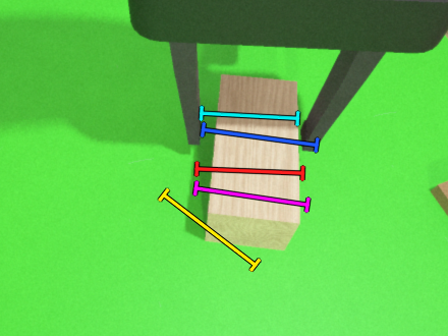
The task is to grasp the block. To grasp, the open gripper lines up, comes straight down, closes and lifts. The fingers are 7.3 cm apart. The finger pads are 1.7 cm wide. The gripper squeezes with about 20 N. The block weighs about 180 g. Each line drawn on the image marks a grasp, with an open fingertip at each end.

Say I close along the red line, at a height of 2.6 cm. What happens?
It's held firmly, and lifts cleanly.
